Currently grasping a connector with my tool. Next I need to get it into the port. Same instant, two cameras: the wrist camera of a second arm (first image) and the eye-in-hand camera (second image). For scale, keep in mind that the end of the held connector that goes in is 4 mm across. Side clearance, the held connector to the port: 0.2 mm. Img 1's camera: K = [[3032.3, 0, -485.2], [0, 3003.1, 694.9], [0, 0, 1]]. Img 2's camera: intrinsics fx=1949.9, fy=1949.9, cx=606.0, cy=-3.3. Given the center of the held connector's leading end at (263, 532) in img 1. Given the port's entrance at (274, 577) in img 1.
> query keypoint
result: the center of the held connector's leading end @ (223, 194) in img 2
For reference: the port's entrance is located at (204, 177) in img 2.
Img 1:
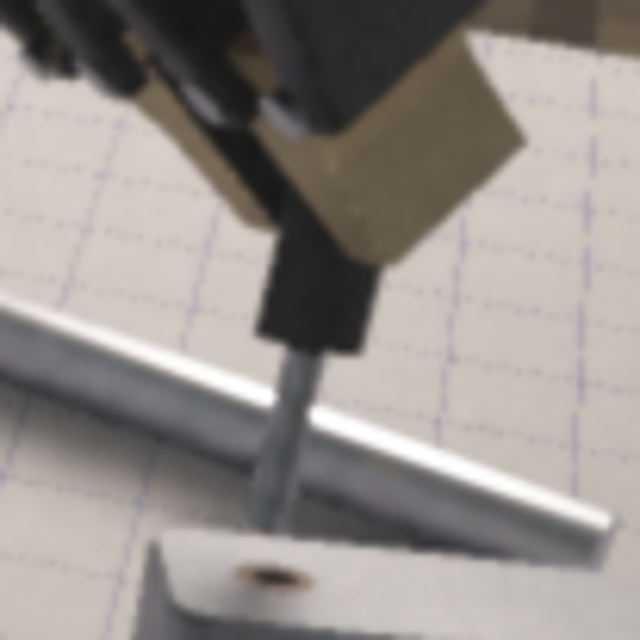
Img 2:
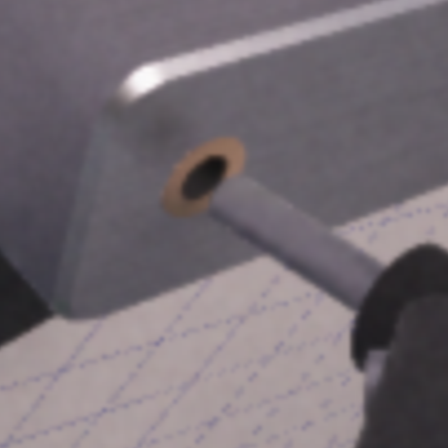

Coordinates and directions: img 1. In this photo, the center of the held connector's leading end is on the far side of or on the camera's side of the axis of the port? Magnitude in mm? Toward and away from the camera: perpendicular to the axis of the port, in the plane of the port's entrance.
Far side, 1.5 mm
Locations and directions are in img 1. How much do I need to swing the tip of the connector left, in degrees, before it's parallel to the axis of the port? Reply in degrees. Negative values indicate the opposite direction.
-2
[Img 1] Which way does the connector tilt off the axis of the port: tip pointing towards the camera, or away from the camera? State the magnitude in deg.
Towards, 11°
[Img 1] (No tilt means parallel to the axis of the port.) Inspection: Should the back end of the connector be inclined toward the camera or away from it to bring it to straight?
The back end should be inclined 11° toward the camera.
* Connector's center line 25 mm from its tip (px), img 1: (324, 272)
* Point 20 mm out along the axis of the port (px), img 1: (313, 377)
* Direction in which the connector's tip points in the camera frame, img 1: [-0.17, 0.96, 0.24]
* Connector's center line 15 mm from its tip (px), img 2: (370, 288)
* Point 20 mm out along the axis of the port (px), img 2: (370, 345)
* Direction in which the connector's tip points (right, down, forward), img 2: [-0.78, -0.39, 0.48]
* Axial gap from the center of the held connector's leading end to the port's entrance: 3.8 mm
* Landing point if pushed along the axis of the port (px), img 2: (193, 164)
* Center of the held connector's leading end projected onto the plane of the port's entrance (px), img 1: (256, 569)
